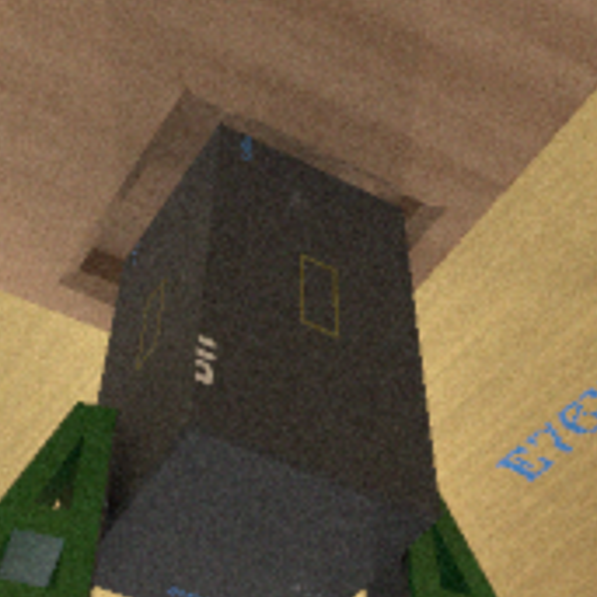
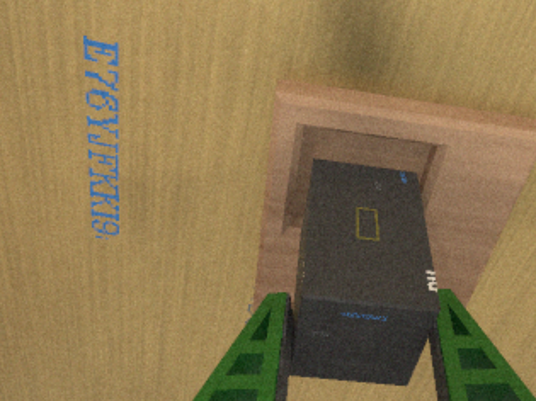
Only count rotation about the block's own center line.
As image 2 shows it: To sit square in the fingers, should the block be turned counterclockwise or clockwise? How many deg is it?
counterclockwise, 12°

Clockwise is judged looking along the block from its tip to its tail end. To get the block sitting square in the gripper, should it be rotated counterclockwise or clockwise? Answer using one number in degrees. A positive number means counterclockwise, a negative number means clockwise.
-12
